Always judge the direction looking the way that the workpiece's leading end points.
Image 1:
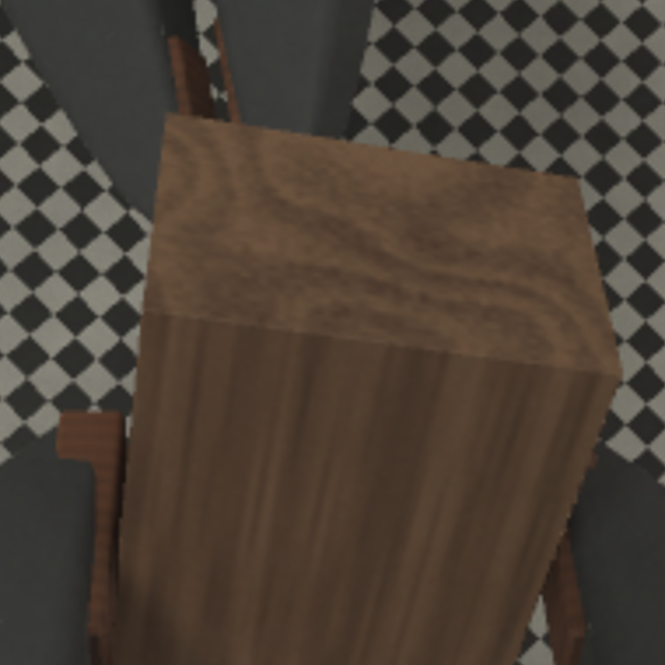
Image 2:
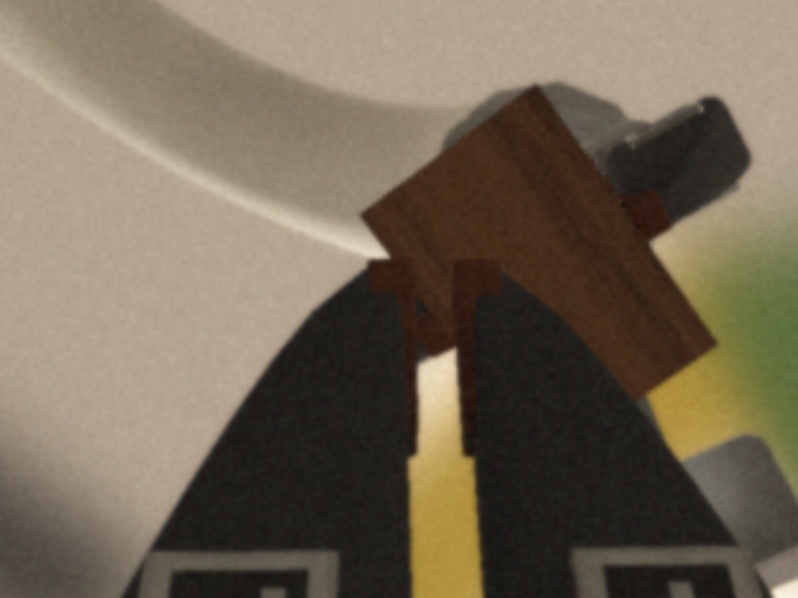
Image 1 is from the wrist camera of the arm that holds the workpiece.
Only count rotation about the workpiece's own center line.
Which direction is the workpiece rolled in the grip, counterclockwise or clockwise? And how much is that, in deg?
clockwise, 7 degrees
